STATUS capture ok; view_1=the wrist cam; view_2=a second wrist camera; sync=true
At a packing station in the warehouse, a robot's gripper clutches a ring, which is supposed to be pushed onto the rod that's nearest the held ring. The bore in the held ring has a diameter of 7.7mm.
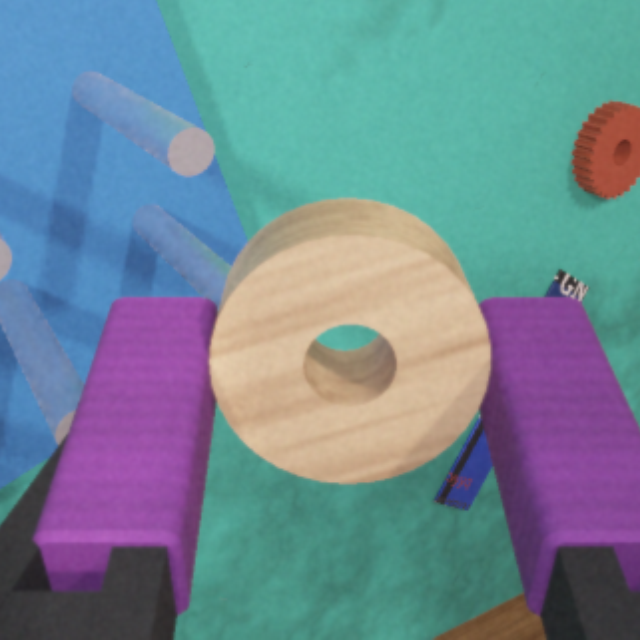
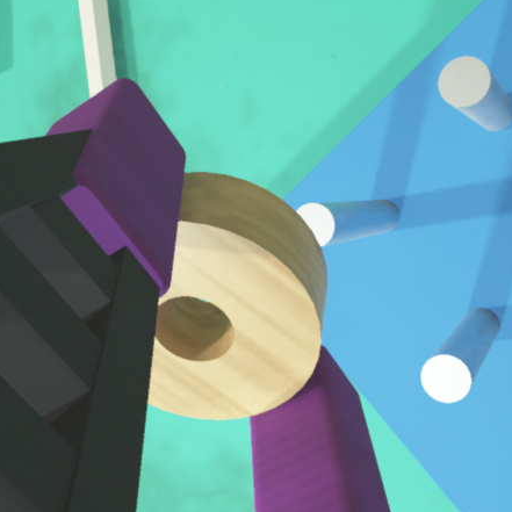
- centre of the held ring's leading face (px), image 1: (345, 313)
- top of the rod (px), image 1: (191, 152)
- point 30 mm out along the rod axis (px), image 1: (301, 220)
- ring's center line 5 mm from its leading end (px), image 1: (347, 341)
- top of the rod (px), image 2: (312, 225)
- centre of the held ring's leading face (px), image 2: (212, 272)
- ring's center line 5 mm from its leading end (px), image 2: (201, 303)
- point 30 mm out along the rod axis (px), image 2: (232, 236)
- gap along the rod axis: 45.0 mm
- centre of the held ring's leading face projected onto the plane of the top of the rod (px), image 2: (341, 242)
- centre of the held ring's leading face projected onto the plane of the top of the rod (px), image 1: (164, 179)
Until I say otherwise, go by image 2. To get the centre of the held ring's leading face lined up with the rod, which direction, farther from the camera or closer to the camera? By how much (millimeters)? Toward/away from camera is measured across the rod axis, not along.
farther, 4.1 mm
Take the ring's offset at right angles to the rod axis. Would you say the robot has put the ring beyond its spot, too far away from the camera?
No
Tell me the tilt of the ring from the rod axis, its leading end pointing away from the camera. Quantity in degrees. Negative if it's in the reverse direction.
+7
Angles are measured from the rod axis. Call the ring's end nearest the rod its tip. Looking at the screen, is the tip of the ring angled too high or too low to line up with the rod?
Too high
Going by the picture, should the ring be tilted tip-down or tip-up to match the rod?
tip-down
